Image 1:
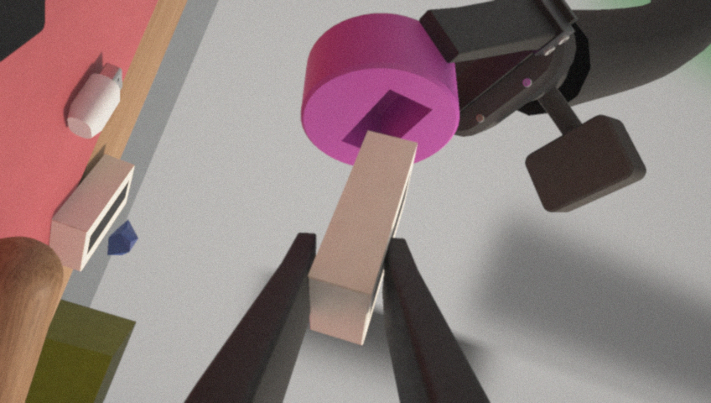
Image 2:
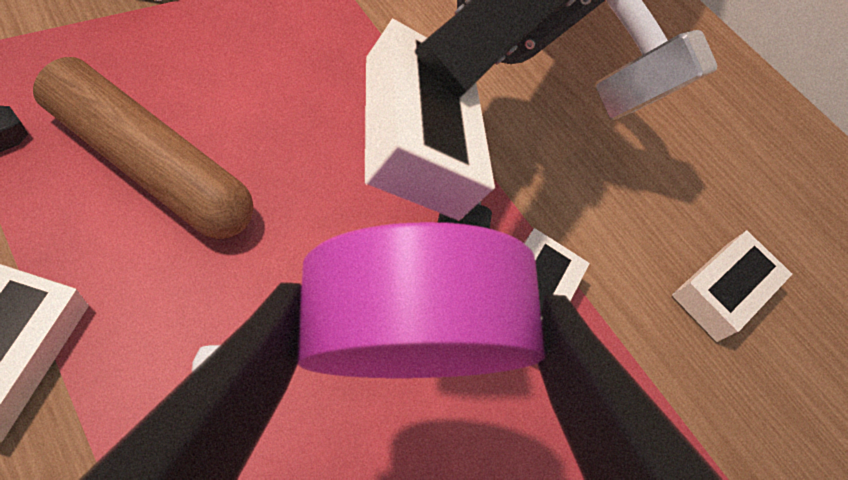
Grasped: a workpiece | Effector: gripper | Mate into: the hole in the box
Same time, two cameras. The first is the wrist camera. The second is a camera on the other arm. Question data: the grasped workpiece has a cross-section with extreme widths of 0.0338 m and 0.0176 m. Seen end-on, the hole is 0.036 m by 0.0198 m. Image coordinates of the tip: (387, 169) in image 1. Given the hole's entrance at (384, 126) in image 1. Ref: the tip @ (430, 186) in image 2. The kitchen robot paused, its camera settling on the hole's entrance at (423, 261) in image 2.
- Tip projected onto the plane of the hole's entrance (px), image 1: (387, 121)
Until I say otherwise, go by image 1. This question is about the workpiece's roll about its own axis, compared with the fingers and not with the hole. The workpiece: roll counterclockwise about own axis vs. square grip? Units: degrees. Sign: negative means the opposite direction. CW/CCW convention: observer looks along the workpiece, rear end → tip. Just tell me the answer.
-1
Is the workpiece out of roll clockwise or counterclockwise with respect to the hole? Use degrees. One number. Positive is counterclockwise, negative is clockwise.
29
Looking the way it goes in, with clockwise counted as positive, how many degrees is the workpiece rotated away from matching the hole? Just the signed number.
-29
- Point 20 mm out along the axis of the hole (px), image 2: (421, 195)
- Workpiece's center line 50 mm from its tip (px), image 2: (421, 79)
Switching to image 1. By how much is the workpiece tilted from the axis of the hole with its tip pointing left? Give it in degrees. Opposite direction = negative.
-14
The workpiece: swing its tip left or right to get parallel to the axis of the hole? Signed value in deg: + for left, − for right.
14
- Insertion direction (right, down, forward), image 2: [0.03, 0.94, -0.35]
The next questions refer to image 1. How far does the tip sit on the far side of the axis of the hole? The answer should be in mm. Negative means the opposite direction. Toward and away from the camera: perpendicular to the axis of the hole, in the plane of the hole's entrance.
-2.6
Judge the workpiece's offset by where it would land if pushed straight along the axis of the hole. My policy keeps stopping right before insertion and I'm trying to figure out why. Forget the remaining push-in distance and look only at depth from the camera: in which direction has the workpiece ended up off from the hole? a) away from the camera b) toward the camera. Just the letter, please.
b
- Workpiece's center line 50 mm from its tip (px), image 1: (348, 283)
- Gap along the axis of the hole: 22.9 mm
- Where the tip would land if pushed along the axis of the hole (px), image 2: (433, 261)
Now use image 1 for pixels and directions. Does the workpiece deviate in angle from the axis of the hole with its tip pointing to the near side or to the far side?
Far side
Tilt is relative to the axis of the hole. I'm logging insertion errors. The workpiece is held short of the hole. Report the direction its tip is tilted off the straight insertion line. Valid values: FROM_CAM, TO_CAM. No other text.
FROM_CAM
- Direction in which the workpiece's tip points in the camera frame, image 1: [0.28, -0.74, 0.61]
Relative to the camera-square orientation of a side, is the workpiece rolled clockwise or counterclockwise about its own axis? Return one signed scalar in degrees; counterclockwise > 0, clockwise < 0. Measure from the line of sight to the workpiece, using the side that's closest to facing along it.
7
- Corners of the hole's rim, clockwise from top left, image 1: (389, 89), (432, 109), (380, 156), (341, 140)
